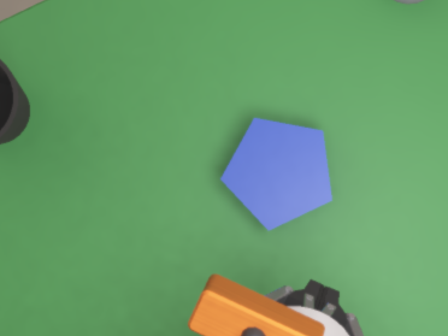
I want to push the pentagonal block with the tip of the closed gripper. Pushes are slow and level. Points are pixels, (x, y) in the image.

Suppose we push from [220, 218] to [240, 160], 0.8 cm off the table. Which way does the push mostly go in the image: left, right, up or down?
up

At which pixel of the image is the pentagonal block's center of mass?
[279, 172]

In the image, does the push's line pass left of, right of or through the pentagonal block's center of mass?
Left of it

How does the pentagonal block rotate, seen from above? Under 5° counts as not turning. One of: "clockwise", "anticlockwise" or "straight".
clockwise
